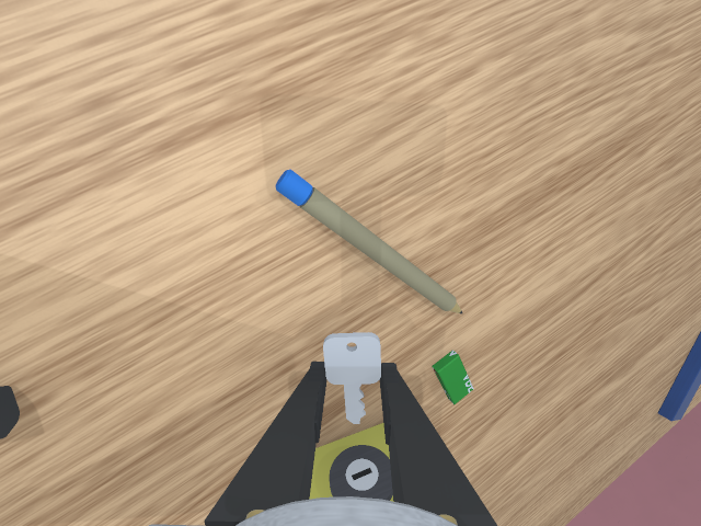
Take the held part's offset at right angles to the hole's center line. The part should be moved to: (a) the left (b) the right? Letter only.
b
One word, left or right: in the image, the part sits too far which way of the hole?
left
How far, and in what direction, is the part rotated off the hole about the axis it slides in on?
23 degrees clockwise
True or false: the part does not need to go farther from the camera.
True
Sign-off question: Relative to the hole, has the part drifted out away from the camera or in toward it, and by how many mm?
Out away from the camera, 2.8 mm
